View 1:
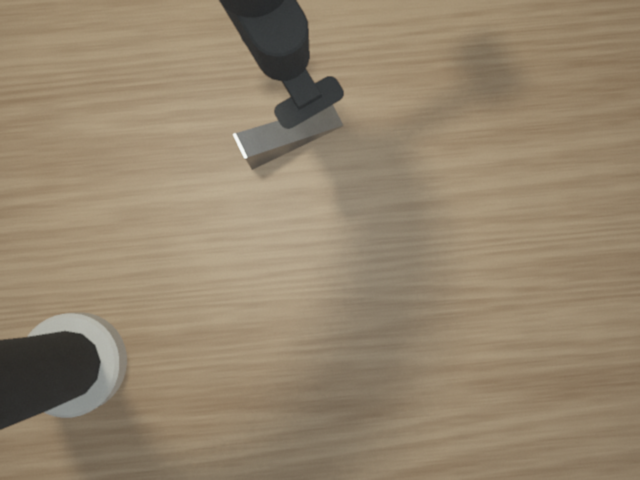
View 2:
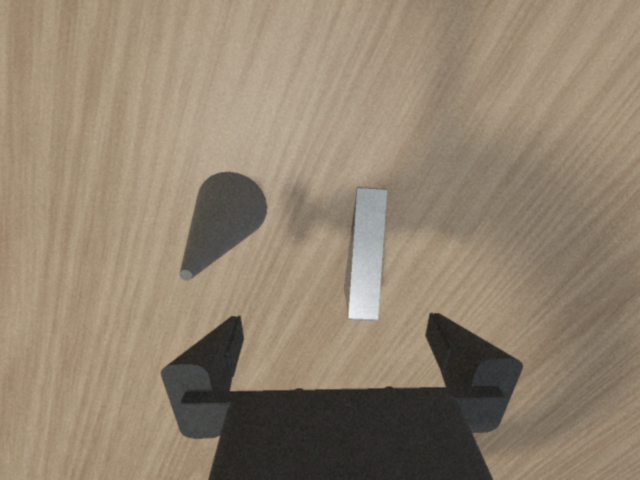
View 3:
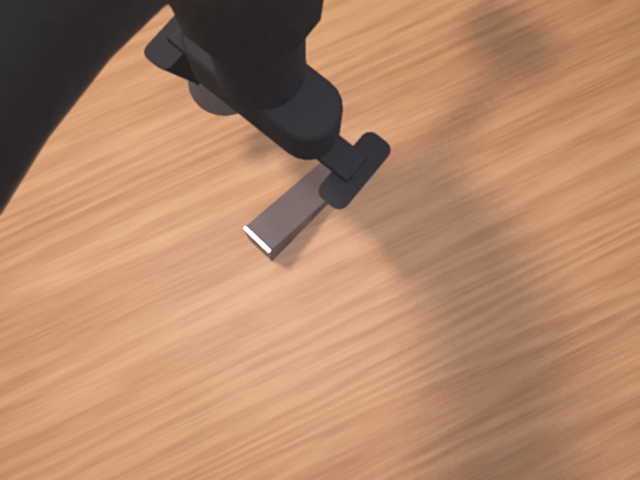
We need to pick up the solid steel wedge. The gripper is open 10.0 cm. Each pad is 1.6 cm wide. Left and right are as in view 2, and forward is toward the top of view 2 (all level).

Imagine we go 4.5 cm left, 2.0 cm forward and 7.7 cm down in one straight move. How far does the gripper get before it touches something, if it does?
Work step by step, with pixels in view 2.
Path of the gripper's tip: (335, 325) to (267, 232)
Height above the table: 10.7 cm to 3.0 cm
After 4.1 cm, a finger hits the cone at (186, 280).
Answer: About 4.1 cm
